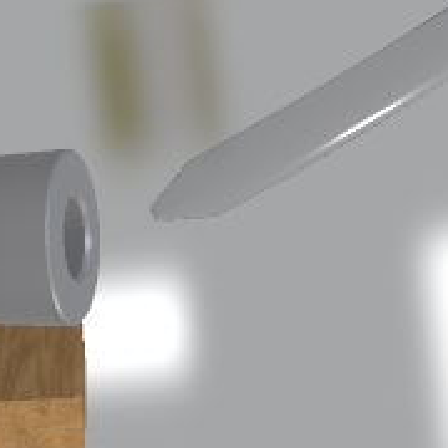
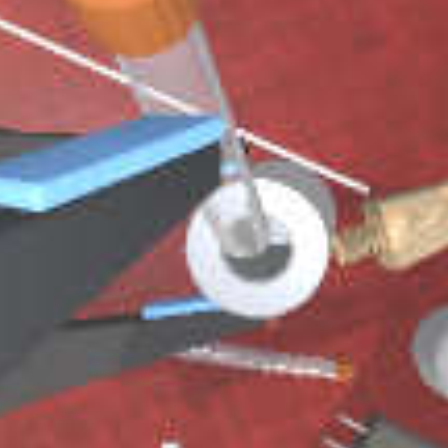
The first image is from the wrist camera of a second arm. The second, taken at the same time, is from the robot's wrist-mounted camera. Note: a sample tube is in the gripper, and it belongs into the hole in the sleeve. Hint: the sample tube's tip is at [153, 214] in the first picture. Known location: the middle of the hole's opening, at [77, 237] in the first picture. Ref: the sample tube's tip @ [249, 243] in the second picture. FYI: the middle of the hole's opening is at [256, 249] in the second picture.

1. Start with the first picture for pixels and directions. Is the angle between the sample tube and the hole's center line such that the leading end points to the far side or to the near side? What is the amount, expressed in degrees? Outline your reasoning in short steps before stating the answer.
If it were straight, the sample tube would be seen about 81° from end-on
It's seen about 84° from end-on
Its tail end leans 84 - 81 = 3° to the far side, so its leading end points to the near side
Final answer: near side, 3°
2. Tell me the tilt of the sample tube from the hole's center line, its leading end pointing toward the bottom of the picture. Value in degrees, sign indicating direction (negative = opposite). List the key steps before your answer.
Leading end at [153, 214]
30 mm back along its center line: [330, 117]
If it were straight, that would be at [354, 198]
The difference has a component of 83.6 px toward the top of the picture
At about 7.15 px/mm, that's 83.6 / 7.15 = 11.7 mm
Its tail end leans asin(11.7 / 30) = 23° that way, so its leading end points toward the bottom of the picture
Final answer: 23
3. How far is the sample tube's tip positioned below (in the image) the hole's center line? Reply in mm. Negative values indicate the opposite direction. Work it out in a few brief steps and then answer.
Leading end at [153, 214], hole at [77, 237]
Gap along the axis ≈ 11.8 mm
Pushed straight in, it lands at [77, 218]
Its miss has a component of 18.9 px toward the top of the picture
Scale that way ≈ 6.55 px/mm
Offset = 18.9 / 6.55 = 2.9 mm
Final answer: -2.9
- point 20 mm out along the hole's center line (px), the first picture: [209, 230]
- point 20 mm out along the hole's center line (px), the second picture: [243, 268]
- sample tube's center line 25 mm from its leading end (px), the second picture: [231, 204]
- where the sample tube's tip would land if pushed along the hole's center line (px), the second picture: [256, 234]
